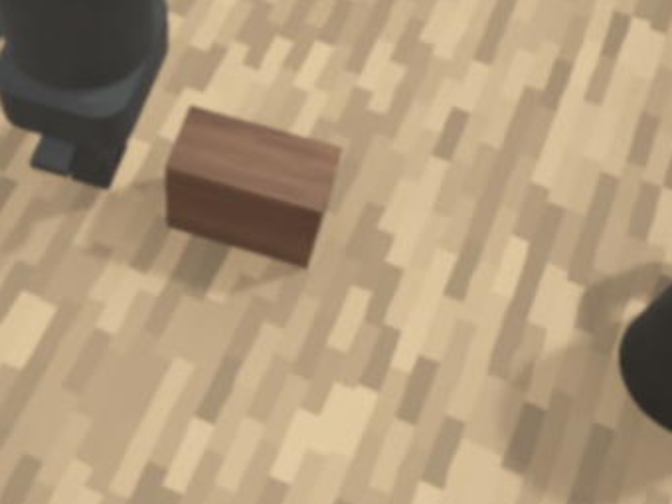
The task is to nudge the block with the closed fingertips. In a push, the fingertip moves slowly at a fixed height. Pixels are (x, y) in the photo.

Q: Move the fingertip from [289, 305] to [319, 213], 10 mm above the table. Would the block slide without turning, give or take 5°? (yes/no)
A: no

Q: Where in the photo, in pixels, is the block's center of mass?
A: [250, 189]

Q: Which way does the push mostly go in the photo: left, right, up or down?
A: up
